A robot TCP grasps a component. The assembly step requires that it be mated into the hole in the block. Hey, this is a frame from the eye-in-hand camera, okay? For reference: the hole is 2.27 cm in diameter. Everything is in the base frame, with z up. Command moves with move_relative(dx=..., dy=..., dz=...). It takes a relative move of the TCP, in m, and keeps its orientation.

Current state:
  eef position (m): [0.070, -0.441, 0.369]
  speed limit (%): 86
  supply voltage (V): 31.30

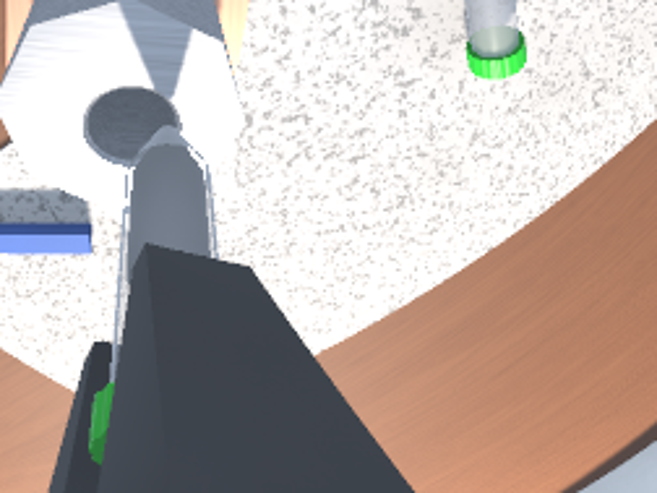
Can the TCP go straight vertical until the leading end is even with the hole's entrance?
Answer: move_relative(dx=0.000, dy=0.000, dz=-0.005)
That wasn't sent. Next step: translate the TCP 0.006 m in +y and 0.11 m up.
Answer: move_relative(dx=0.000, dy=0.006, dz=0.110)
